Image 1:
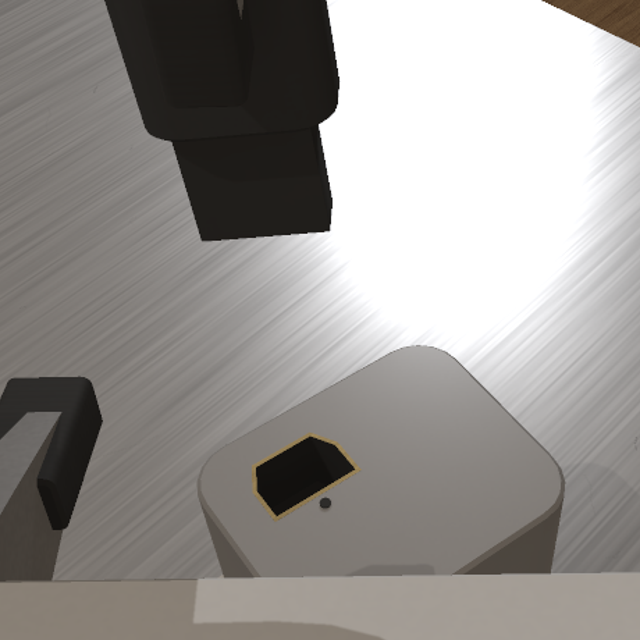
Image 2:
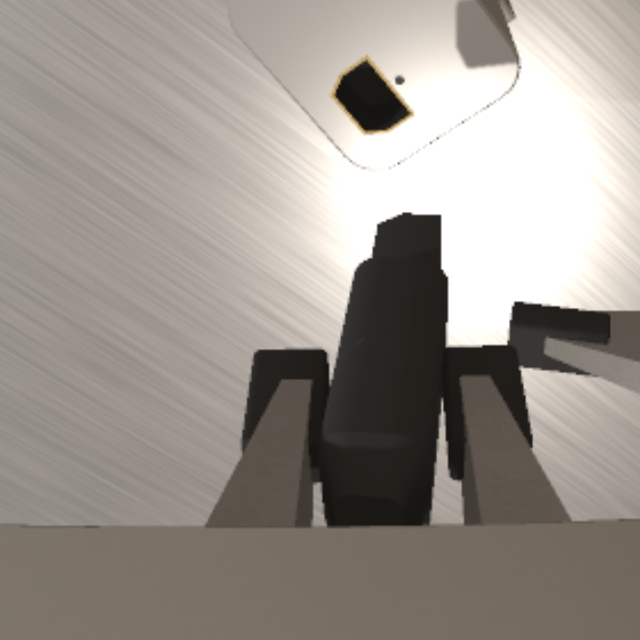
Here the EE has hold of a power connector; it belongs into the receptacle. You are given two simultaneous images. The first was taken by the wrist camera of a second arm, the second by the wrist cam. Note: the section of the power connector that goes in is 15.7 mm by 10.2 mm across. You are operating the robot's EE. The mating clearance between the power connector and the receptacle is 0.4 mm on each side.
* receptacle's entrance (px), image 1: x=299, y=471
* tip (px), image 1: x=269, y=212
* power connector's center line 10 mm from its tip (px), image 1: x=253, y=143
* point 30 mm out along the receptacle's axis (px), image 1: x=280, y=364
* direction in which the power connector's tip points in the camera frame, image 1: [0.10, 0.68, 0.73]
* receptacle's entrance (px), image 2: x=369, y=100
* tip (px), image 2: x=410, y=252
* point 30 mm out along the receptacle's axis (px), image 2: x=368, y=161
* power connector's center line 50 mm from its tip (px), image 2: x=374, y=500
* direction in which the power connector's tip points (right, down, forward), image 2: [0.12, -0.71, 0.69]
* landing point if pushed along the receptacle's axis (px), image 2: x=401, y=86
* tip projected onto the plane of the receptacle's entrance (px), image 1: x=317, y=506
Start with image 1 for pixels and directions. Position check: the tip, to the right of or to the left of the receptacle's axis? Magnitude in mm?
right, 2 mm
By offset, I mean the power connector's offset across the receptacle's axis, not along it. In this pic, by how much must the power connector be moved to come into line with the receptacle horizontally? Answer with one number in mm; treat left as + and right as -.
+2 mm
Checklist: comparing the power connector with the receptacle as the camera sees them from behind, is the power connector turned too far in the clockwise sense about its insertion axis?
Yes
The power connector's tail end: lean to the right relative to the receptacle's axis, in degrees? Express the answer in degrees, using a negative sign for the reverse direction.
-4
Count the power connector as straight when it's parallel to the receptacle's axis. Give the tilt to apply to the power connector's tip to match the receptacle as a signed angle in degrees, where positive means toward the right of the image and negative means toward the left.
-4°
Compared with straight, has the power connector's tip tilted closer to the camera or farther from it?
Closer to the camera.
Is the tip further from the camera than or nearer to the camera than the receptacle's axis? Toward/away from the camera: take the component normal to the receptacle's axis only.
nearer
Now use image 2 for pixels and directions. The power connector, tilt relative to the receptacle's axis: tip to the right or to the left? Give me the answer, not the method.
right
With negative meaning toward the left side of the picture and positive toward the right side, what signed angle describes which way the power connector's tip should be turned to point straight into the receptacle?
-6°
